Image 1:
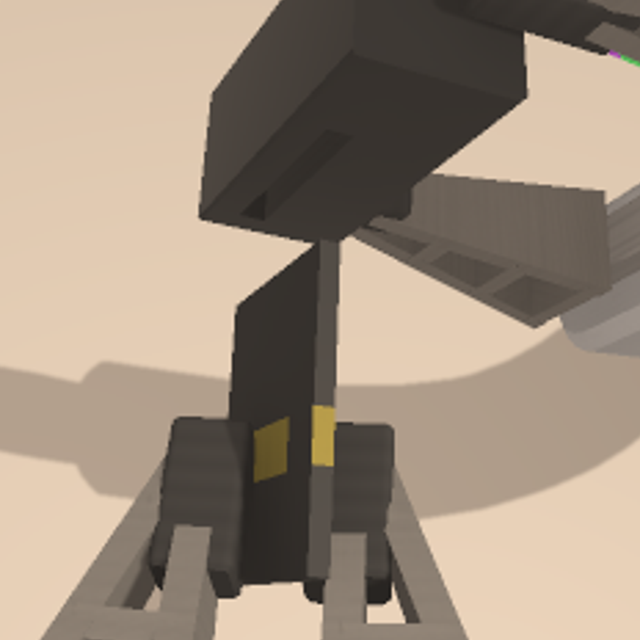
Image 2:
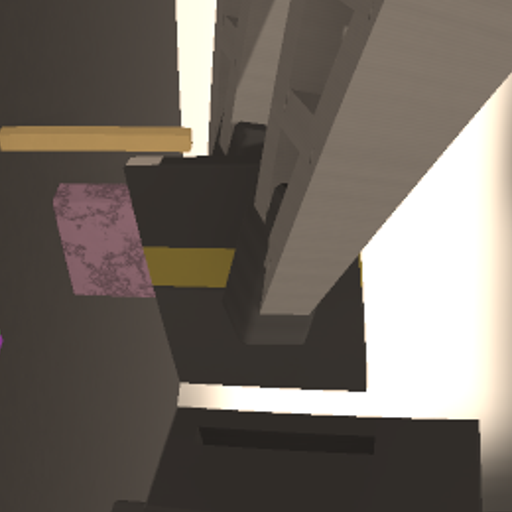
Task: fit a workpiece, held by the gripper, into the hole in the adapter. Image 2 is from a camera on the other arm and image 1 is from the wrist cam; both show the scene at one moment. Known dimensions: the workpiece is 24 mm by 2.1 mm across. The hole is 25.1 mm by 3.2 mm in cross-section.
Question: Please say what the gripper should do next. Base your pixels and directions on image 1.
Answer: It's lined up and straight, so push it straight in.

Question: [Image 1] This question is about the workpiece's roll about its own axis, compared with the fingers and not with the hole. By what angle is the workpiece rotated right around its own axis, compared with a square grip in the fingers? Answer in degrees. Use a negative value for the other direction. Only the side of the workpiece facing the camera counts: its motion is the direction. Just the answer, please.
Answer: +28

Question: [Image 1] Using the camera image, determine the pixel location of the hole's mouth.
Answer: (292, 179)

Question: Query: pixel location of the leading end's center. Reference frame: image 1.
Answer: (283, 275)

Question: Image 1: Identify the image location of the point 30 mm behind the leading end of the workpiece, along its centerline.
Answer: (269, 563)

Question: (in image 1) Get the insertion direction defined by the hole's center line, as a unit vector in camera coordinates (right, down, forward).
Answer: [0.02, -0.85, 0.52]

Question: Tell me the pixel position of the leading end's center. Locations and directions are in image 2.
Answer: (272, 383)

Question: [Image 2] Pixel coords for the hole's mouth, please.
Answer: (282, 440)

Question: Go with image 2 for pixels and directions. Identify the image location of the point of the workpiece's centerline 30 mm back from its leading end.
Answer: (238, 177)

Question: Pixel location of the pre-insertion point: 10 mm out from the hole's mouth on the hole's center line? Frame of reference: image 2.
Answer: (273, 391)

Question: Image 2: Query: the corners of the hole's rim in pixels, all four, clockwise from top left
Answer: (198, 426), (375, 436), (373, 454), (192, 443)

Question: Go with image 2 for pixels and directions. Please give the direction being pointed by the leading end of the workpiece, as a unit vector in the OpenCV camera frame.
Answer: [0.01, 0.78, 0.62]

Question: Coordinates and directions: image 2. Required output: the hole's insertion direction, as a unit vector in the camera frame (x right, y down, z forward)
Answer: [0.01, 0.78, 0.62]

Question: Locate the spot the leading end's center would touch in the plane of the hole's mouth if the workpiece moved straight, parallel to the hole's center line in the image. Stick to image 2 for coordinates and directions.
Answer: (282, 439)

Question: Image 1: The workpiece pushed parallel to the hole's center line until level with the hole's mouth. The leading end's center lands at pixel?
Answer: (289, 179)
